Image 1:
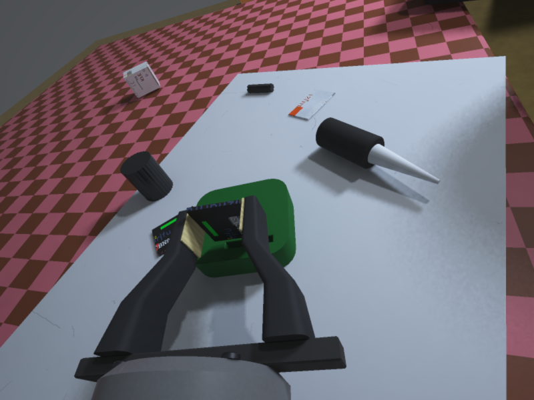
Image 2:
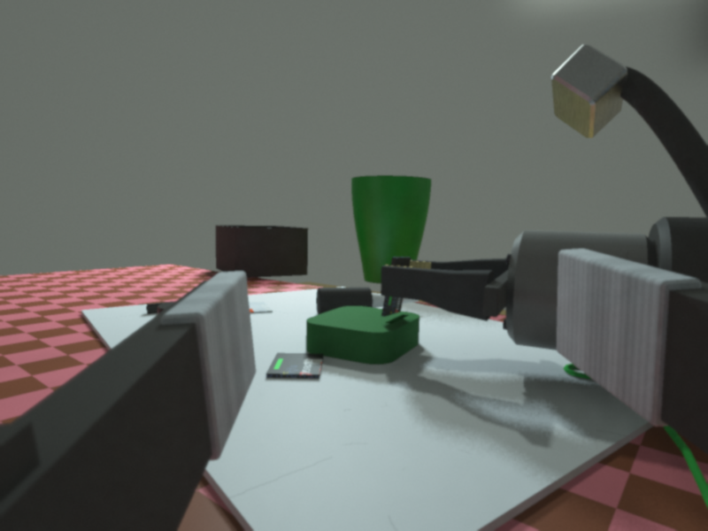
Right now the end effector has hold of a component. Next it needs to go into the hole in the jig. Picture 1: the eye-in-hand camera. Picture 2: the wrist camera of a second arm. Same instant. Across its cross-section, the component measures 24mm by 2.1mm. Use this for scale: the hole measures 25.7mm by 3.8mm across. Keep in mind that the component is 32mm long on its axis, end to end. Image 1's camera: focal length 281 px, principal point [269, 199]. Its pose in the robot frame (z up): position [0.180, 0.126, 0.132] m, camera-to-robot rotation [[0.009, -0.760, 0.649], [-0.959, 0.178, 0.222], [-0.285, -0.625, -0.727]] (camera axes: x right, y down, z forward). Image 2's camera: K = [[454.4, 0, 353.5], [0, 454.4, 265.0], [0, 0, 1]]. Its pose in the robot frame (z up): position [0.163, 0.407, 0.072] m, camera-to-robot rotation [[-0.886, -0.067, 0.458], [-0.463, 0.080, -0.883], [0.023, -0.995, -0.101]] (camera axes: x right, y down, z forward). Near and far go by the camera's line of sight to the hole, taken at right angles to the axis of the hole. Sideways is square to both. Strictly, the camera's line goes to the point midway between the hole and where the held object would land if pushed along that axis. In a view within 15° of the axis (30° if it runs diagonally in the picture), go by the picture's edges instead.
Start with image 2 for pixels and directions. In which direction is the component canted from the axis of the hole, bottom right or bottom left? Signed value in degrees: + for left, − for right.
9
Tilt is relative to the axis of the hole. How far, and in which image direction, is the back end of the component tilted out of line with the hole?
9° to the right
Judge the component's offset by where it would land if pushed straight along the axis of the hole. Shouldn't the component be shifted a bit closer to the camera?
No
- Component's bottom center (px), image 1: [237, 237]
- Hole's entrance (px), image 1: [248, 242]
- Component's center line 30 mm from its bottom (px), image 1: [214, 207]
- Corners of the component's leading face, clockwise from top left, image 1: [215, 238], [259, 232], [259, 235], [214, 241]
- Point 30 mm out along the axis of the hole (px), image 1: [225, 206]
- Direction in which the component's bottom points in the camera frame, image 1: [0.22, 0.52, 0.82]
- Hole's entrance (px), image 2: [397, 318]
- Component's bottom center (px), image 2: [391, 313]
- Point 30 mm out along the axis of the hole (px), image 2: [399, 265]
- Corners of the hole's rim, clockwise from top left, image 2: [385, 322], [402, 314], [408, 315], [391, 323]
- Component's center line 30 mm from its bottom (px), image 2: [401, 260]
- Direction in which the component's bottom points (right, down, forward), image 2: [-0.18, 0.98, 0.11]
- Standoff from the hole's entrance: 3.4 mm
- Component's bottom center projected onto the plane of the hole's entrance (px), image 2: [391, 319]
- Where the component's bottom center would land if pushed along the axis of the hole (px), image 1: [239, 240]
